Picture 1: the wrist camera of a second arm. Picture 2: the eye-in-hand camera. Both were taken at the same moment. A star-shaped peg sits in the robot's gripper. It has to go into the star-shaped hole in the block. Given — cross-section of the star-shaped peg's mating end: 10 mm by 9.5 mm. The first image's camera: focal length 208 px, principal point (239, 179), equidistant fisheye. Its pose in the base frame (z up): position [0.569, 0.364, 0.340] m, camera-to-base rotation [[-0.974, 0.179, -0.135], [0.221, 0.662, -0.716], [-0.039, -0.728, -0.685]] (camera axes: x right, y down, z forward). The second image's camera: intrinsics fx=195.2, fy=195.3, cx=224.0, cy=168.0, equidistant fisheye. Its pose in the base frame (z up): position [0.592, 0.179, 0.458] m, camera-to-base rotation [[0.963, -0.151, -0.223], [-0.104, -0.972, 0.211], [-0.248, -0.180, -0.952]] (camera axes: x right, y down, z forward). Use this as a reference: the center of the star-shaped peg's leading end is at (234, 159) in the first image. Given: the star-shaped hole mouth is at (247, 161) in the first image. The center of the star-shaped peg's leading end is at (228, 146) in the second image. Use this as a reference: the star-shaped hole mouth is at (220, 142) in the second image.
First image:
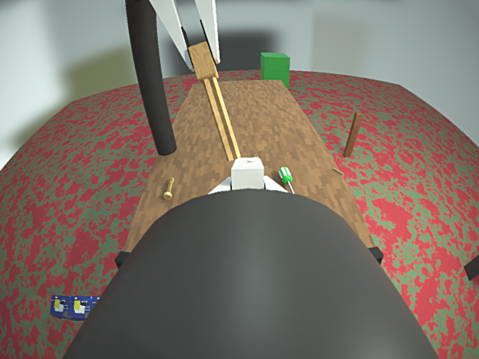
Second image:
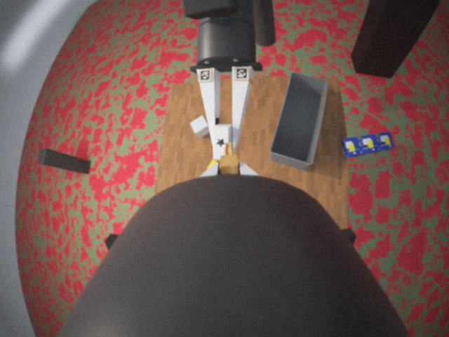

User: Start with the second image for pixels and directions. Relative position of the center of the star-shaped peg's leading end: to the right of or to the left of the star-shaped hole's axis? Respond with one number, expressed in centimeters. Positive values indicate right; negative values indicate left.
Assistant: 0.94

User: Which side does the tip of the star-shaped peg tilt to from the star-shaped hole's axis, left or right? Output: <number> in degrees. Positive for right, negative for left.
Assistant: -15

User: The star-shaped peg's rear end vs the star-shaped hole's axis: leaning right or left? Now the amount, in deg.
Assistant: right, 15°

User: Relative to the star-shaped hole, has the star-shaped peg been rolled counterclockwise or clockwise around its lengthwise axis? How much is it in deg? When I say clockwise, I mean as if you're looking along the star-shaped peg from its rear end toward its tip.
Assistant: Hard to tell from this view: probably between 15° clockwise and 13° counterclockwise. I'd look again from closer, or from another side.

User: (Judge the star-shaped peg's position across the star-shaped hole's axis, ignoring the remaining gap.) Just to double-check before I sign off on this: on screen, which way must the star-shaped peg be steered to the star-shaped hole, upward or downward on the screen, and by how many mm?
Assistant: Upward, 3.2 mm
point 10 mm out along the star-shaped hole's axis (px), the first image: (247, 147)
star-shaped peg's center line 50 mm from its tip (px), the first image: (212, 91)
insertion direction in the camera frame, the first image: [0.03, 0.97, 0.24]
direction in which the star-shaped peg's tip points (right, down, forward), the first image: [0.29, 0.93, 0.22]
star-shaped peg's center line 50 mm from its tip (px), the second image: (228, 158)
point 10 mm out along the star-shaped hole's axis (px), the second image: (218, 144)
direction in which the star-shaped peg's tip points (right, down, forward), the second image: [0.01, -0.34, 0.94]
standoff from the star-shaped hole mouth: 0.12 cm
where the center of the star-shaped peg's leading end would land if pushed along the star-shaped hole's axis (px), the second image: (228, 145)
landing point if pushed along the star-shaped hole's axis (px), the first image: (234, 161)

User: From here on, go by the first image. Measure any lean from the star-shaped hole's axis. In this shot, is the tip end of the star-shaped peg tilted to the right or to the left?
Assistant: It's tilted to the right.

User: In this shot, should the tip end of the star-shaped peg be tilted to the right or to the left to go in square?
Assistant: It should be tilted to the left.

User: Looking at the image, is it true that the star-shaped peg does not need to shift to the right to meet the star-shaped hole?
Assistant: No

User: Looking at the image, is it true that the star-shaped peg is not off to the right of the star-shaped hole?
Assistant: Yes
